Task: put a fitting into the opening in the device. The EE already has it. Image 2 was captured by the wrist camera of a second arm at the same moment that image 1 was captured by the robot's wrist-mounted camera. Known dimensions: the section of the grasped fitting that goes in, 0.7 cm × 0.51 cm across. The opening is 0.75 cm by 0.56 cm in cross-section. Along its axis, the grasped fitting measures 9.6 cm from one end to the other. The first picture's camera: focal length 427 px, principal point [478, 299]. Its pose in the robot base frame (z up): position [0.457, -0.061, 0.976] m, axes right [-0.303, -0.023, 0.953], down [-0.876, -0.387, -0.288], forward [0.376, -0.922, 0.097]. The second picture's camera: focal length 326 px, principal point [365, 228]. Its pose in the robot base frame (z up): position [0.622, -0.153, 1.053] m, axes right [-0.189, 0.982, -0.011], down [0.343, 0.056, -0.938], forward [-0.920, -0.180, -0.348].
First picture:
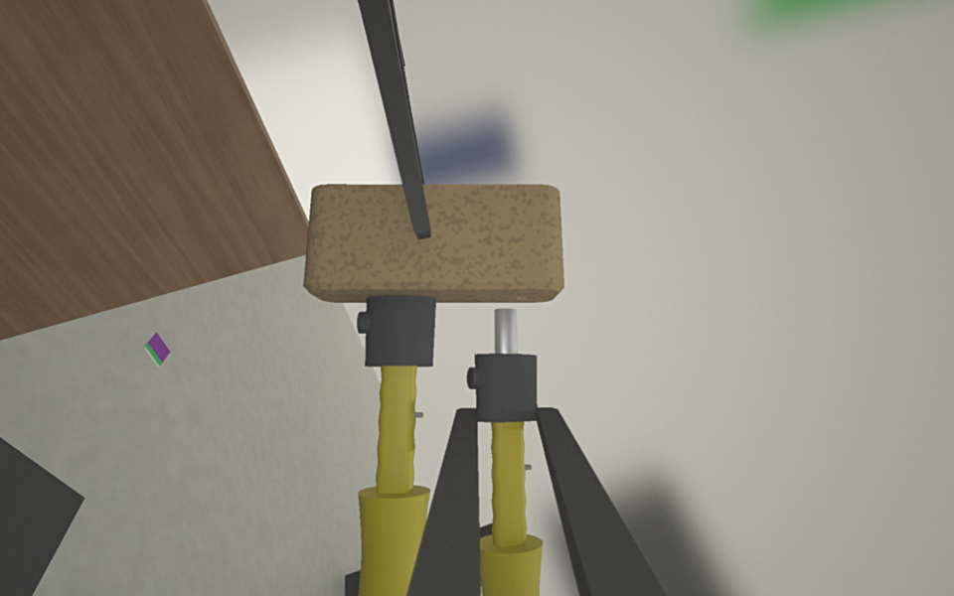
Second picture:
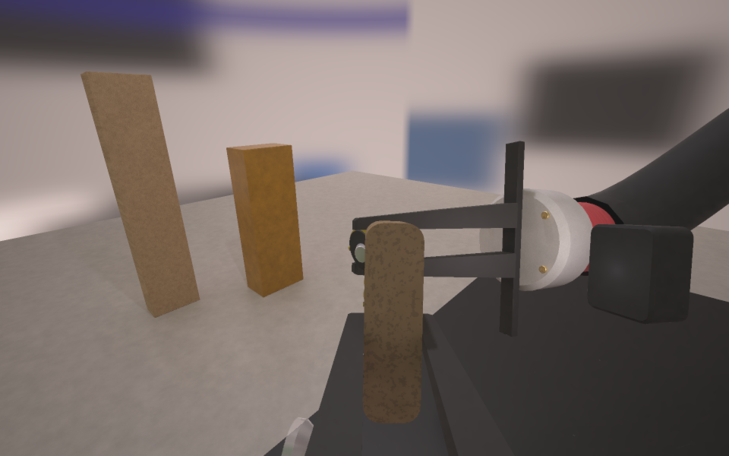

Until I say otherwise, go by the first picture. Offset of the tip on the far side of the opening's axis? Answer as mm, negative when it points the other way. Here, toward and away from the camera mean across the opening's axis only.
+8.0

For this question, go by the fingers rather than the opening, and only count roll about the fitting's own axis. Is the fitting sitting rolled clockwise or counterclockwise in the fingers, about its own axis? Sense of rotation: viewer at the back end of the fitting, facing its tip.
Clockwise

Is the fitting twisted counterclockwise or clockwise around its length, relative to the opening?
Clockwise

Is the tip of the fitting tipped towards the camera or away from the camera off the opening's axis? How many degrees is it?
0°

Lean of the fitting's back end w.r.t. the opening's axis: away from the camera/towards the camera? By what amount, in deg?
0°

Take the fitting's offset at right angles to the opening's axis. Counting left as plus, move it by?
-7.5 mm

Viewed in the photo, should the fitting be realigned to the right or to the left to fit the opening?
Right

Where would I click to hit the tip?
[505, 309]

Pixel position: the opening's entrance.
[531, 298]

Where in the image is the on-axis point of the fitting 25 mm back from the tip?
[507, 396]

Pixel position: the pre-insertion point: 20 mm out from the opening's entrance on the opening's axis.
[533, 371]

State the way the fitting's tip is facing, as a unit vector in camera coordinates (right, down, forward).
[0.00, -0.98, 0.21]

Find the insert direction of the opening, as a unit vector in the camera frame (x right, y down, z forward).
[0.00, -0.98, 0.21]

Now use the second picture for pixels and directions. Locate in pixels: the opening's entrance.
[382, 239]

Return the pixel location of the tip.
[361, 254]

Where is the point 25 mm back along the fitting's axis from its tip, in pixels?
[361, 247]

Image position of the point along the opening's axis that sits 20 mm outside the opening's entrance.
[380, 235]

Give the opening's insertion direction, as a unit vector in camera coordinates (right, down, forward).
[0.00, 0.05, -1.00]

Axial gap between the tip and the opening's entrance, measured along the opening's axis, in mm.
1.5 mm

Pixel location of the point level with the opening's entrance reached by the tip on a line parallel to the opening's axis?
[361, 255]

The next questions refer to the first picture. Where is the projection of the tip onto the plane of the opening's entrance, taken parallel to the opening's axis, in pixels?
[505, 304]
